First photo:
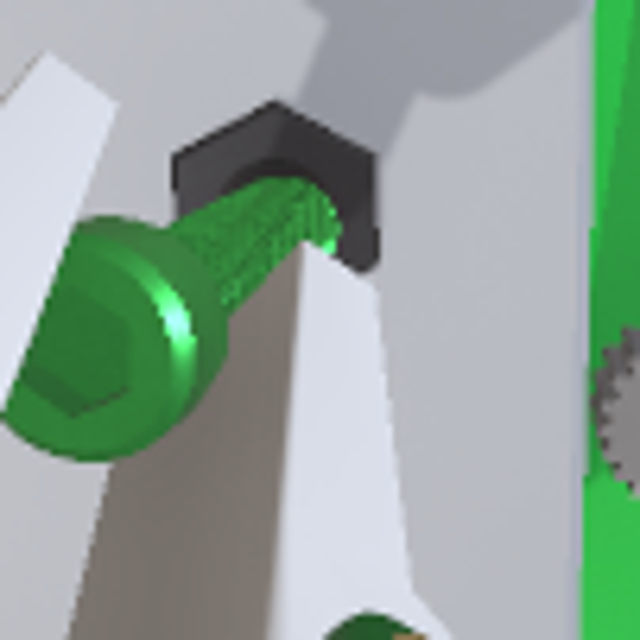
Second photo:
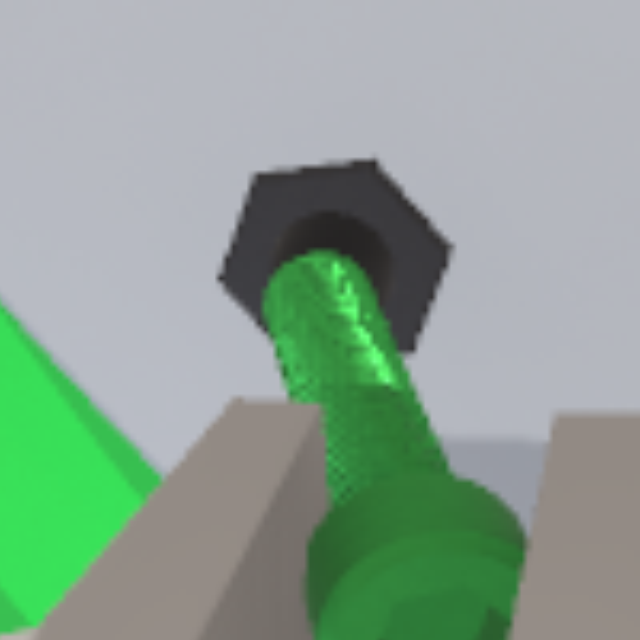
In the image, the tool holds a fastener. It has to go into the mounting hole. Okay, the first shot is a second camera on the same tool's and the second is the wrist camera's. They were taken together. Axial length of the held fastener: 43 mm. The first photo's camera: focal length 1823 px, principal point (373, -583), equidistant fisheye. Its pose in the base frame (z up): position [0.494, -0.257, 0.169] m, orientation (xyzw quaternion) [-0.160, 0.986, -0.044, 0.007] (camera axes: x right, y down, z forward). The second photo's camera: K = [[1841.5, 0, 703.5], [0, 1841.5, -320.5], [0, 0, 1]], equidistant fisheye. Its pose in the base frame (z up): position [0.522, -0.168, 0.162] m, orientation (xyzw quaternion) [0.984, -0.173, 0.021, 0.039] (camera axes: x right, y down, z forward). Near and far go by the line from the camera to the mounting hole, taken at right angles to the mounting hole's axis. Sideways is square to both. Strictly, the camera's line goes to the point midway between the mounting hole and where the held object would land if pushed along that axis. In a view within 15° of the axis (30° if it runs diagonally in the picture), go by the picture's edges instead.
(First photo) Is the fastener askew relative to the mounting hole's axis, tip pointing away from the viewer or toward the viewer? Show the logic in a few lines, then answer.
Tip at (287, 227)
30 mm back along its center line: (155, 304)
If it were straight, that would be at (263, 403)
The difference has a component of 72.8 px toward the viewer
At about 15.36 px/mm, that's 72.8 / 15.36 = 4.7 mm
Its back end leans asin(4.7 / 30) = 9° that way, so its tip points away from the viewer
So: Away
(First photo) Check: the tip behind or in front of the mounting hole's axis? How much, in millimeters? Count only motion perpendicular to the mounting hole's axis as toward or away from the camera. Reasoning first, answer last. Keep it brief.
The first photo: tip at (287, 227), mounting hole at (274, 214)
The second photo: tip at (317, 301), mounting hole at (332, 269)
Let g be the gap along the axis, d the offset away from the first photo's camera, and s the offset to the right in the first photo
s ≈ 1.0 mm
In the first photo it looks 0.8 mm out along the axis: 0.35 g + 0.94 d - 0.01 s = 0.8
In the second photo it looks 2.5 mm out along the axis: 0.4 g - 0.57 d + 0.71 s = 2.5
Solving: g = 3.7 mm, d = -0.5 mm
So: In front, 0.5 mm
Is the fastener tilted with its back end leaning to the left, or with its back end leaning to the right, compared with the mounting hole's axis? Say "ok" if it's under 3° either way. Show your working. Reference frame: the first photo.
Tip at (287, 227)
30 mm back along its center line: (155, 304)
If it were straight, that would be at (263, 403)
The difference has a component of 121.2 px to the left
At about 17.72 px/mm, that's 121.2 / 17.72 = 6.8 mm
Its back end leans asin(6.8 / 30) = 13° that way, so its tip points to the right
So: Left
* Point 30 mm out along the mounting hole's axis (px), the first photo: (248, 382)
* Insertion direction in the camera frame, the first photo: [0.00, 0.09, 1.00]
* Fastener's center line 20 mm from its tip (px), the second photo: (363, 431)
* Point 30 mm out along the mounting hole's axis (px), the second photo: (263, 463)
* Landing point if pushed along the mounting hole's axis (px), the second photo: (324, 281)
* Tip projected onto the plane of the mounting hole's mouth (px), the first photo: (289, 210)
